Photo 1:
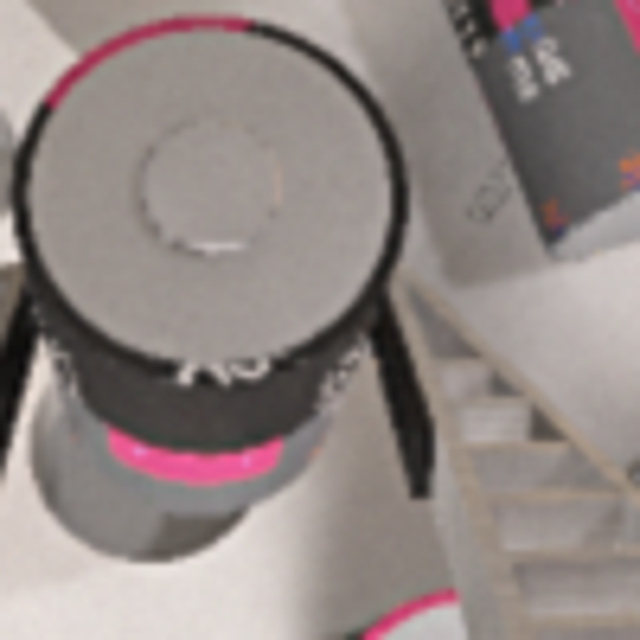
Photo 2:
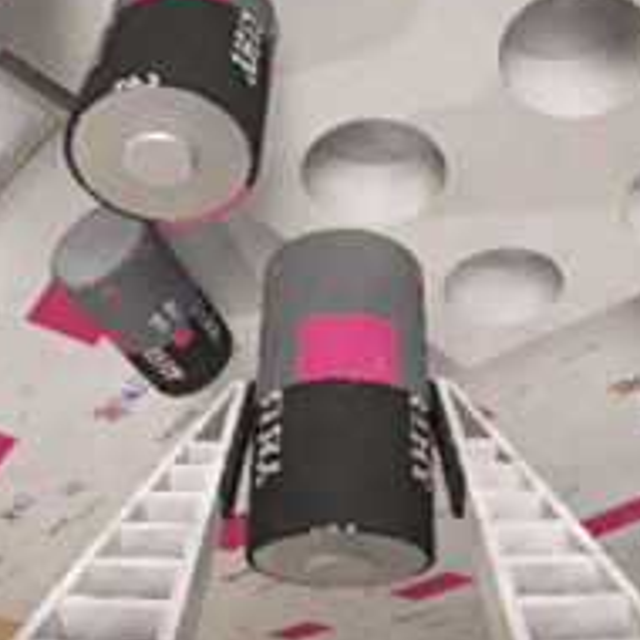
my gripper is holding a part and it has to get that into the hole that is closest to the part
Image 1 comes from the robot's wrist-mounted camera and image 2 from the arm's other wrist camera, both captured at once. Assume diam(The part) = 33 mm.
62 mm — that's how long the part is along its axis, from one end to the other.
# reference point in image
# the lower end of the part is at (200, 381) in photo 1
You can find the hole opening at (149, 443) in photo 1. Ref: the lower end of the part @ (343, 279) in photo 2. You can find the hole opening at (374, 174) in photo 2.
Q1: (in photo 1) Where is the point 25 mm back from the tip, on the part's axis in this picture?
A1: (203, 319)

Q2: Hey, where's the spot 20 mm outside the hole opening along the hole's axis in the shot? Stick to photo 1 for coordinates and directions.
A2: (146, 413)

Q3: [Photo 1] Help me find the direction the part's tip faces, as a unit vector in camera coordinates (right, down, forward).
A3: [-0.02, 0.37, 0.93]

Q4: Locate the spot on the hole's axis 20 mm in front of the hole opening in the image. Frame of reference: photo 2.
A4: (375, 237)

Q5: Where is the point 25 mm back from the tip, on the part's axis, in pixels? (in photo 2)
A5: (342, 382)

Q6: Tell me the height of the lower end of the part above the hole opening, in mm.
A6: 30

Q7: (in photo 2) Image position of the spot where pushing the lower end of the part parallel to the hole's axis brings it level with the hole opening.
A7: (345, 179)

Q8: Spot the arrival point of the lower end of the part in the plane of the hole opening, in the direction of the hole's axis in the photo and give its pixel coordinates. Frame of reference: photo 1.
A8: (197, 431)

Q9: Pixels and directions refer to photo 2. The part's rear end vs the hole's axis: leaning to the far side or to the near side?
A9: far side

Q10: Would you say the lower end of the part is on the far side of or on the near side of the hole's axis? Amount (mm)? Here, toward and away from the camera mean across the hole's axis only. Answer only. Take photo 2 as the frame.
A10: 2 mm to the far side

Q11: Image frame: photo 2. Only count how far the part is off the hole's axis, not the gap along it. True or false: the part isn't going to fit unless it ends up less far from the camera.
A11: True

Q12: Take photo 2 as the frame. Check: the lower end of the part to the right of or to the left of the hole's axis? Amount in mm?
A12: 7 mm left

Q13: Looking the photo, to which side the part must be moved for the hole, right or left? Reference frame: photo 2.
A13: Right

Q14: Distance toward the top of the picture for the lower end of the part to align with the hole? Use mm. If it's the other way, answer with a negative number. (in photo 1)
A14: -2
